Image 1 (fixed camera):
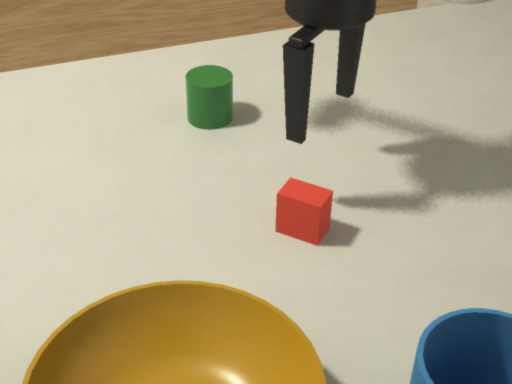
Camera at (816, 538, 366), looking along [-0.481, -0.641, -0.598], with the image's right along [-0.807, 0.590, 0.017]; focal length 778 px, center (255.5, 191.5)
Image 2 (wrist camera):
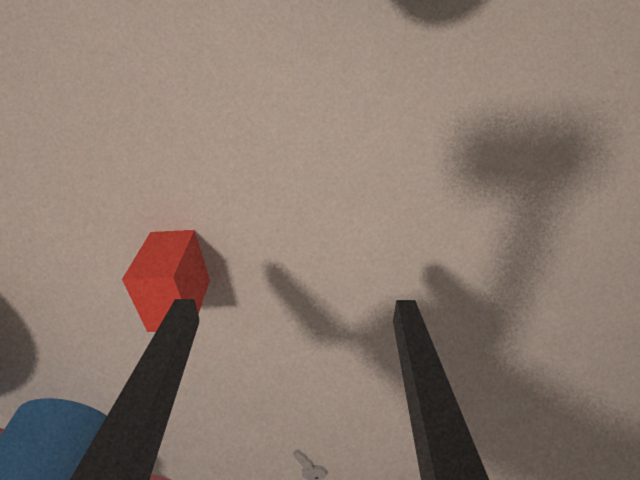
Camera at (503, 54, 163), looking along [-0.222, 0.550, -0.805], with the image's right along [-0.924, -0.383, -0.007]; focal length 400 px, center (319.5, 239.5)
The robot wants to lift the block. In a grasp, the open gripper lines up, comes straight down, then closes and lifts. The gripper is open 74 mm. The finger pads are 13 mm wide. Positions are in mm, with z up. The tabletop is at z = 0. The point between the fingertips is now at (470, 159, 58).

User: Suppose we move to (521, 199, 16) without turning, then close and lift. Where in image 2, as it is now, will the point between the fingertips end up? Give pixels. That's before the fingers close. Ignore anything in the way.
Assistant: (172, 270)

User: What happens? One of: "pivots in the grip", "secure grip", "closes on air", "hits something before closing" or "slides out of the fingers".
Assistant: secure grip

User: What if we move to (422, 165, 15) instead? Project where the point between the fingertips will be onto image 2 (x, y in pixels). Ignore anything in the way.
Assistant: (387, 281)

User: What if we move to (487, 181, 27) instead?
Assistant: (248, 281)

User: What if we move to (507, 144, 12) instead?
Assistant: (231, 183)

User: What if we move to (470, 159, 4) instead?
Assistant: (301, 227)

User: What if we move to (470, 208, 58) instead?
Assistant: (257, 380)

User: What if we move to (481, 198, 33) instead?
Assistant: (246, 318)
